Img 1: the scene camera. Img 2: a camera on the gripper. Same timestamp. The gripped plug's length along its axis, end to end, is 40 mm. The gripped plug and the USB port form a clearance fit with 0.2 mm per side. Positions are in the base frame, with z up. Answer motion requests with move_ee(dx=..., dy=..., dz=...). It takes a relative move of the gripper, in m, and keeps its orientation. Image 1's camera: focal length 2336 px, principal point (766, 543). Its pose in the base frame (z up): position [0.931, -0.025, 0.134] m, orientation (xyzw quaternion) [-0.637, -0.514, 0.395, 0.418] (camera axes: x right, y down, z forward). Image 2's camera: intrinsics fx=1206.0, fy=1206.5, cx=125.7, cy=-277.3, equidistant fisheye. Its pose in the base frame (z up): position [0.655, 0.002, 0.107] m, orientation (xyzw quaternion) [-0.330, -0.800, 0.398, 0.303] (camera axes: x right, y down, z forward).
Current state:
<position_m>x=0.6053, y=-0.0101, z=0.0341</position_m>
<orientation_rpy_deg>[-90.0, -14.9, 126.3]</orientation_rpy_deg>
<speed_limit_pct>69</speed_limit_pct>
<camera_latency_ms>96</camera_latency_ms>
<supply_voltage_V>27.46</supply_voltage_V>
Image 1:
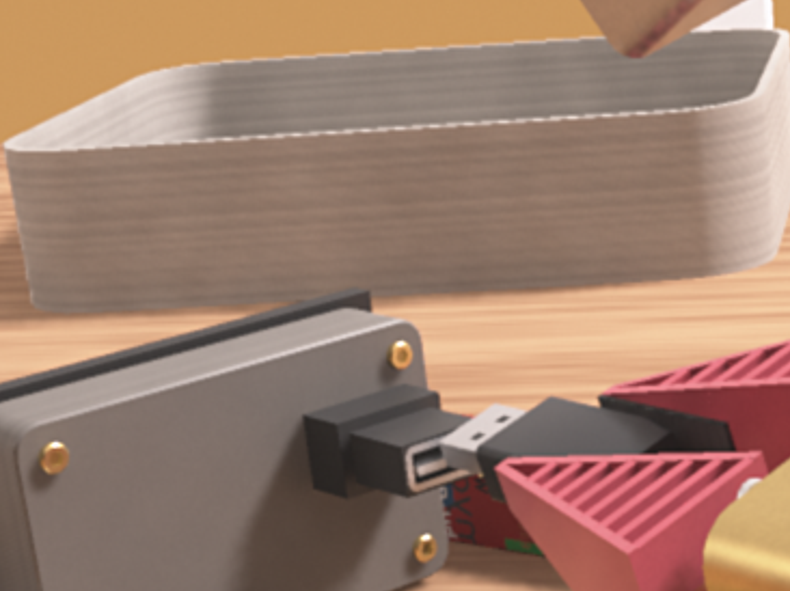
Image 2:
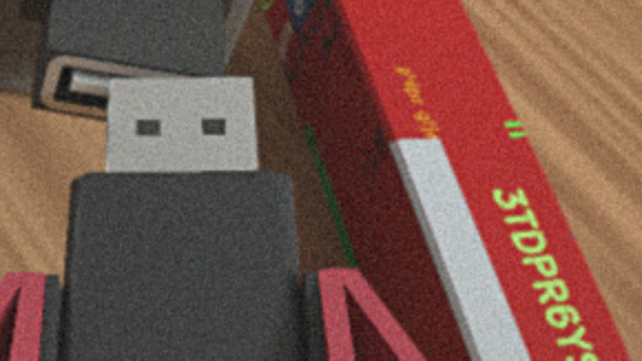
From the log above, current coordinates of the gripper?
x=0.6053, y=-0.0101, z=0.0341
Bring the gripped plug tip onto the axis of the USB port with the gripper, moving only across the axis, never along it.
move_ee(dx=0.0024, dy=-0.0033, dz=-0.0030)
